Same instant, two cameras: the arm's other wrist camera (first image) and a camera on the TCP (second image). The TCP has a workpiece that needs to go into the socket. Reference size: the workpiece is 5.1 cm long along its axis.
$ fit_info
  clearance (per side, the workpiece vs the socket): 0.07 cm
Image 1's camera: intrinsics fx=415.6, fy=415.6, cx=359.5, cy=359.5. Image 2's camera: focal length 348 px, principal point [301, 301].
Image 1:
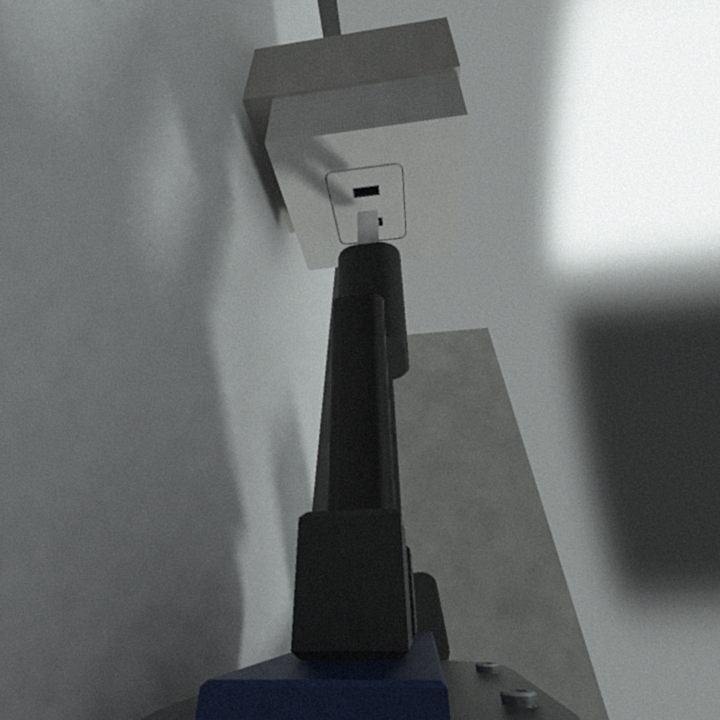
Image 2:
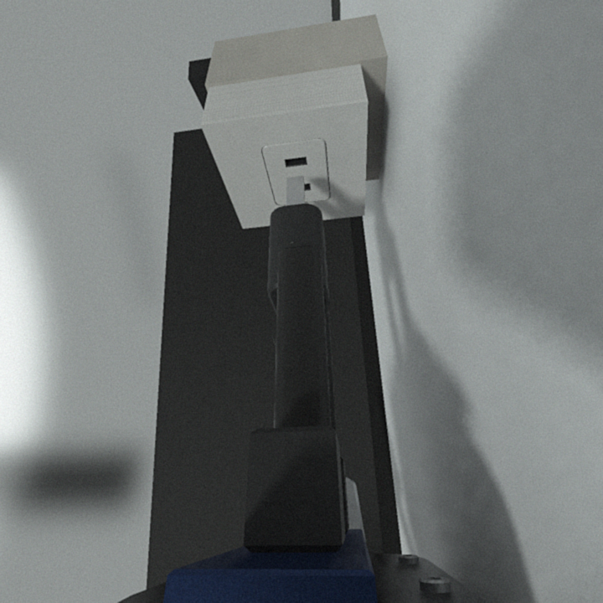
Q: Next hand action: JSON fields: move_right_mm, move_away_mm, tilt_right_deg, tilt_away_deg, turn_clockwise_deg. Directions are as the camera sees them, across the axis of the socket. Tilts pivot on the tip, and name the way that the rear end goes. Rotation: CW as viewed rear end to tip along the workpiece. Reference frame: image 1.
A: {"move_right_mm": -0.2, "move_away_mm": -0.5, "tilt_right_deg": 0, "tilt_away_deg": 0, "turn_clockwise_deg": 0}

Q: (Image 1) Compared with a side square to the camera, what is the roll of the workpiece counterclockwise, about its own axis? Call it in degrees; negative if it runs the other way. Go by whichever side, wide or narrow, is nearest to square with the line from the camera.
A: 5
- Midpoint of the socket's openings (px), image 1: [368, 207]
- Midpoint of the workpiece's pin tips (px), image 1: [369, 227]
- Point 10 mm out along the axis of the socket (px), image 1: [369, 228]
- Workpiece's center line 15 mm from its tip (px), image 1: [371, 261]
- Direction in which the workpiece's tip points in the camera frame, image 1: [-0.01, -0.85, 0.52]
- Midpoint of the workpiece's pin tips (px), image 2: [297, 190]
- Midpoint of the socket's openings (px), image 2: [298, 175]
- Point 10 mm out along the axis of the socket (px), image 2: [298, 192]
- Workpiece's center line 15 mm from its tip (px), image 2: [298, 219]
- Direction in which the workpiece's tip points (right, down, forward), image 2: [-0.02, -0.86, 0.51]
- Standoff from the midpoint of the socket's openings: 0.92 cm
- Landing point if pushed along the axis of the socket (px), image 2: [297, 174]
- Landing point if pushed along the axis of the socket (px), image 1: [369, 209]
